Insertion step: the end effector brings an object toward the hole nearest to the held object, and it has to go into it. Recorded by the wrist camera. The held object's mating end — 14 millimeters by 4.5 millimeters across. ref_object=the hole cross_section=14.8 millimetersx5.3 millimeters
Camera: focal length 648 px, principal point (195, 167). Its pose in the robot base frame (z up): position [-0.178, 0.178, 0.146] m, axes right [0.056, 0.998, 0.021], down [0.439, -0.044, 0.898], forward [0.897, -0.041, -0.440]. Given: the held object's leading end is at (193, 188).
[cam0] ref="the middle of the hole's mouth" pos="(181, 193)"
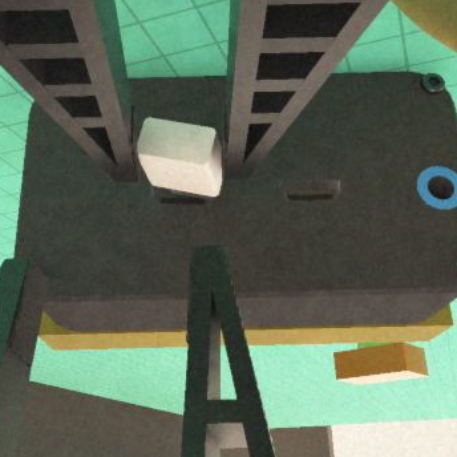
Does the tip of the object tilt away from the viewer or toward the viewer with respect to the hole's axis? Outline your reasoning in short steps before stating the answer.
Tip at (193, 188)
20 mm back along its center line: (180, 155)
If it were straight, that would be at (192, 150)
The difference has a component of 3.4 px toward the viewer
At about 4.08 px/mm, that's 3.4 / 4.08 = 0.8 mm
Its rear end leans asin(0.8 / 20) = 2° that way, so its tip points away from the viewer
Final answer: away

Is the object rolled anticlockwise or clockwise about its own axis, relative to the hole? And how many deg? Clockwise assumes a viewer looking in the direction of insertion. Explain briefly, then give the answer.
Across its tip, its midline runs from (166, 183) to (221, 193)
Matched to the hole, that would run from (165, 190) to (221, 186)
So it's rolled about 15° clockwise
Final answer: clockwise, 15°

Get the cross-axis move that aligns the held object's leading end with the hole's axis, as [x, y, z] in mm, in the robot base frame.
[-0.1, -3.0, -0.4]

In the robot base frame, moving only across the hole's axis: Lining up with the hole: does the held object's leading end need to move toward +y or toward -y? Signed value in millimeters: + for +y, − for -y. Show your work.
Move to the right ≈ -3.0 mm, along [0.04, 1.00, -0.03]
Move away from the viewer ≈ 0.5 mm, along [0.00, -0.03, -1.00]
y: -3.0 × 1.0 + 0.5 × -0.03 = -3.0 mm
Final answer: -3.0

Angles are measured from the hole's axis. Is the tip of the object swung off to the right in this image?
Yes.

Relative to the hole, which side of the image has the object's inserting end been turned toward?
Right

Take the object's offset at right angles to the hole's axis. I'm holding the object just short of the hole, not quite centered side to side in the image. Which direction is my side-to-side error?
Rightward.

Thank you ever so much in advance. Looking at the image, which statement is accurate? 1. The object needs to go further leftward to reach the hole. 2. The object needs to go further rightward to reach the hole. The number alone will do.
1

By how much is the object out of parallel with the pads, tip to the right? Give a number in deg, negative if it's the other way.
7

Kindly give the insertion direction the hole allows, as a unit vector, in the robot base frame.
[1.00, -0.04, 0.00]

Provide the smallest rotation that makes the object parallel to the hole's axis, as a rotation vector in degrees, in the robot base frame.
[0, -3, -7]

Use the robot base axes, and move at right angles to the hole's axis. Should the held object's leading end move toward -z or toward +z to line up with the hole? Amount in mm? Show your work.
Move to the right ≈ -3.0 mm, along [0.04, 1.00, -0.03]
Move away from the viewer ≈ 0.5 mm, along [0.00, -0.03, -1.00]
z: -3.0 × -0.03 + 0.5 × -1.0 = -0.4 mm
Final answer: -z, 0.4 mm
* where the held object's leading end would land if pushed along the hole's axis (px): (193, 195)
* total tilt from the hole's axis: 8°
